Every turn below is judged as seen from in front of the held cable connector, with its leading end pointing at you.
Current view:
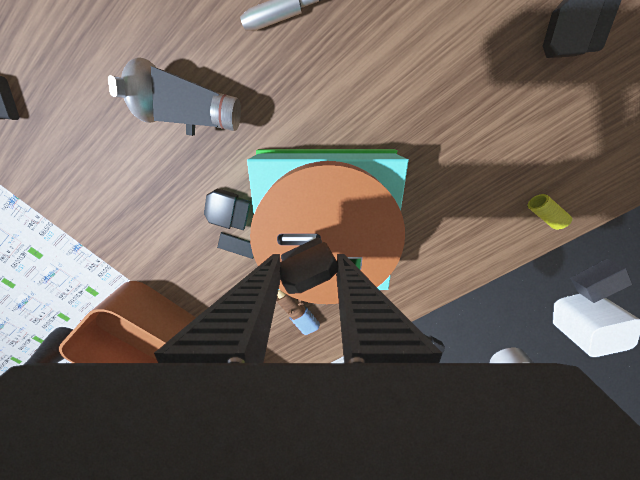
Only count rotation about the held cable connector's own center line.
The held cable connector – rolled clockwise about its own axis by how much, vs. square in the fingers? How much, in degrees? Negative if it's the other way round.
+21
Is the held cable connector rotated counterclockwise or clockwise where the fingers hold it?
Clockwise
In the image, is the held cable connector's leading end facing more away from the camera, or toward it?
Away
